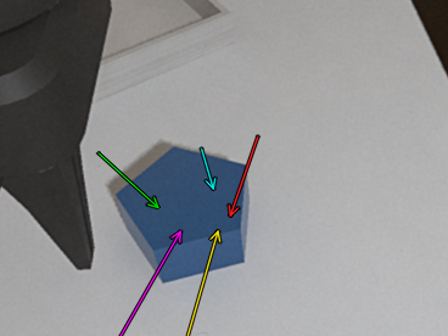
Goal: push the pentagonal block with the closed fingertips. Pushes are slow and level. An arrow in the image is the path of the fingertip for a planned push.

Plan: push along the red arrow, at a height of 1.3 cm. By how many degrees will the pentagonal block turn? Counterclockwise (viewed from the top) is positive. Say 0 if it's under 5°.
-34
